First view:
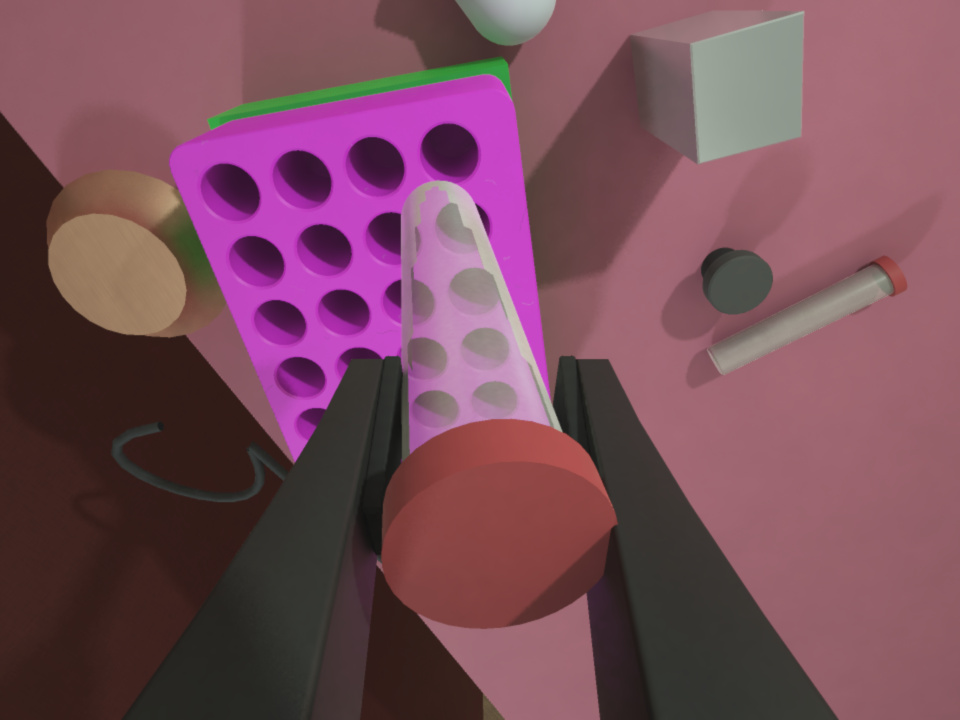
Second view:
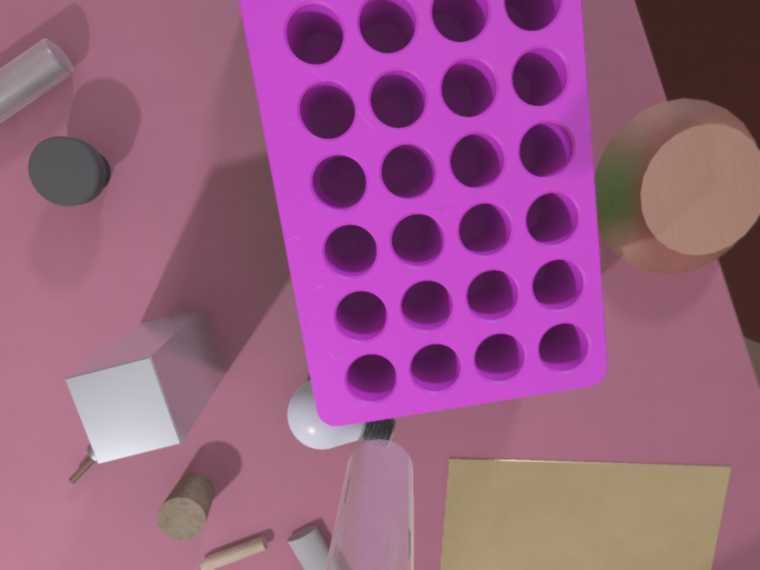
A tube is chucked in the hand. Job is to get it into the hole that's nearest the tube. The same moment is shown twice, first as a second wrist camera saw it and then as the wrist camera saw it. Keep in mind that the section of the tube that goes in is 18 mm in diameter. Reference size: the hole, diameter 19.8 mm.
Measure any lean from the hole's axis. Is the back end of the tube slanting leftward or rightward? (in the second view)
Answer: It slants leftward.

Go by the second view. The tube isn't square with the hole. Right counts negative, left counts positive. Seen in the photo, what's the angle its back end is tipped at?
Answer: 5°

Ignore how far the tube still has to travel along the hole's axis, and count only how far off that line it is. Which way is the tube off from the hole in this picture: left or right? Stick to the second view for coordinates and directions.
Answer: right
